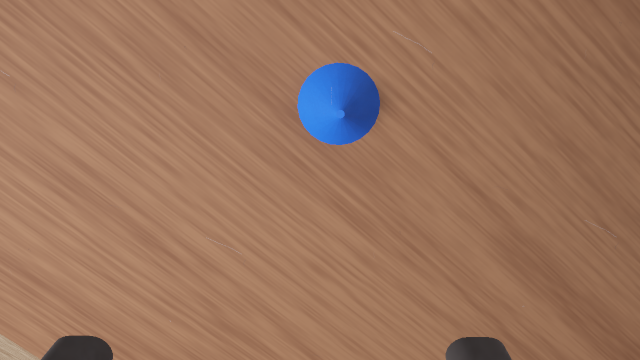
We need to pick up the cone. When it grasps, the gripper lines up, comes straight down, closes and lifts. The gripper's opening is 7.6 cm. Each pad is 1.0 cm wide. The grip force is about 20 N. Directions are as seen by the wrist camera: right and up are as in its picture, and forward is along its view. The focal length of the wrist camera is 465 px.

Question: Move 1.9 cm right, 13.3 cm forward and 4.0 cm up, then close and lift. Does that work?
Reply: No.

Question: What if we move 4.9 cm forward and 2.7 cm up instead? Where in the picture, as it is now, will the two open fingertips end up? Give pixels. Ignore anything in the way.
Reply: (178, 217) and (405, 217)

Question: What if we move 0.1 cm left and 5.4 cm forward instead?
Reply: (180, 293) and (399, 294)

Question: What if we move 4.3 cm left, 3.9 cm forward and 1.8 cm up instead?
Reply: (32, 249) and (274, 250)
